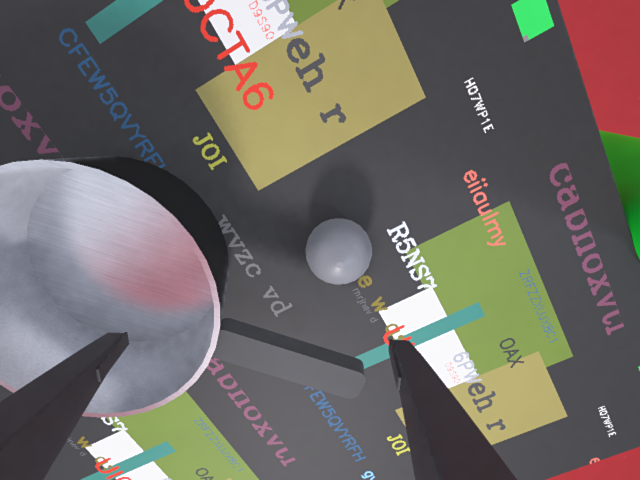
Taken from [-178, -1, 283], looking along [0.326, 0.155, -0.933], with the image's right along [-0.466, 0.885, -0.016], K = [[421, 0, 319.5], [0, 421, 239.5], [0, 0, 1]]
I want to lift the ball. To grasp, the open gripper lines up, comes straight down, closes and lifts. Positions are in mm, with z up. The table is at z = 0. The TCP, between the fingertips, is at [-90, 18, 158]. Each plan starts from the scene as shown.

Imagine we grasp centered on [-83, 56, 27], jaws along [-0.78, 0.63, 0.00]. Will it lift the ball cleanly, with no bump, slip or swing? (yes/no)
yes

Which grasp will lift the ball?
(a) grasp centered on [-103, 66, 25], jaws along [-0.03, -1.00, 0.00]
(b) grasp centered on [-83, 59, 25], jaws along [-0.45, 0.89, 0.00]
(b)
